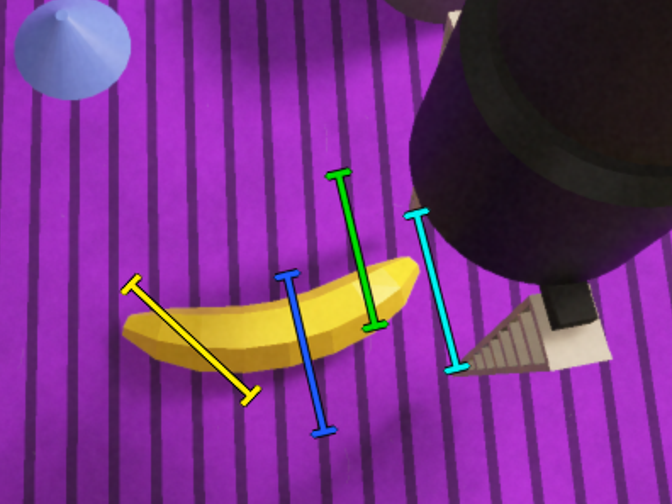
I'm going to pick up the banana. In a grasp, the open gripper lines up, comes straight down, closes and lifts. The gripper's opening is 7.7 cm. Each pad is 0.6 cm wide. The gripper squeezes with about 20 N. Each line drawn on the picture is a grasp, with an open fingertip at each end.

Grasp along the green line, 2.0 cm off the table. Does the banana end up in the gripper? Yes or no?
No
